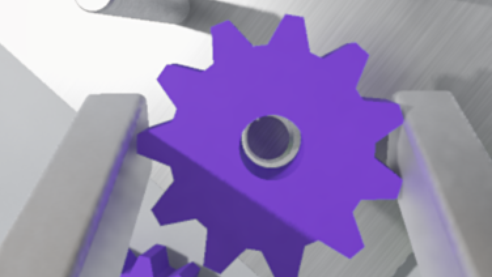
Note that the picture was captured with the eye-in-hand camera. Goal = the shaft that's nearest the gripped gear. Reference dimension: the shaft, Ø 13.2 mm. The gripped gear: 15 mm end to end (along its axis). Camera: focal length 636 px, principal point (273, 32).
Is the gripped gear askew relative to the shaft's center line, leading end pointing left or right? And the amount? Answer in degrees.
left, 12.5°
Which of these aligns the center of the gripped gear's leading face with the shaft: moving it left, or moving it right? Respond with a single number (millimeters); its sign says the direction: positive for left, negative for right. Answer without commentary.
4.3
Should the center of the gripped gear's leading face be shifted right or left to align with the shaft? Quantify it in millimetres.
left, 4.3 mm
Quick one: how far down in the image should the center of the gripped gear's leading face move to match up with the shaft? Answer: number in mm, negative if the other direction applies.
1.9
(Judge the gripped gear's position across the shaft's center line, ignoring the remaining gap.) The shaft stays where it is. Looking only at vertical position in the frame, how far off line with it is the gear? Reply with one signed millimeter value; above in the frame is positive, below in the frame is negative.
+1.9 mm
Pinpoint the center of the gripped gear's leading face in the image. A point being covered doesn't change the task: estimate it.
(271, 137)
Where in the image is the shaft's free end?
(267, 137)
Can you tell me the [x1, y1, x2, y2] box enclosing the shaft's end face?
[246, 115, 289, 159]
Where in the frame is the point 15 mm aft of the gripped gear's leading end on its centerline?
(271, 147)
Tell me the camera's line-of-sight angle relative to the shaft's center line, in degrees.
14.4°
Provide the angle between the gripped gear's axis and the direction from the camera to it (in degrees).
7.4°
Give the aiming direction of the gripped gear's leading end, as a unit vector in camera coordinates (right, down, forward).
[-0.01, 0.03, 1.00]
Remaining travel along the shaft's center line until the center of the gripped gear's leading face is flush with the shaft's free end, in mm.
Hard to tell from nearly end-on: about 11 to 28 mm. A look from the side would help.
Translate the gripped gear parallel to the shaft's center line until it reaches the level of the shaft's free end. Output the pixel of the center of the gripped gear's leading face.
(284, 130)
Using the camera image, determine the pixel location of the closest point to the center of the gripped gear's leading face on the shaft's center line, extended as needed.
(253, 145)
